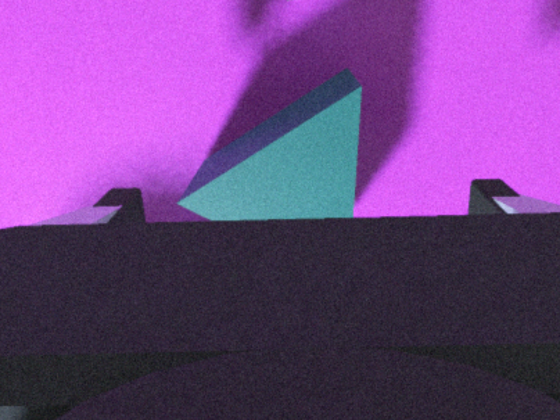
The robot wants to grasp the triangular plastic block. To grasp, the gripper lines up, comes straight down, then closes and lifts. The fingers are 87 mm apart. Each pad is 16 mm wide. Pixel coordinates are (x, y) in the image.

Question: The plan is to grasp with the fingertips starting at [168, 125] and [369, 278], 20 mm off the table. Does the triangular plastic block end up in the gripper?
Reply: Yes.
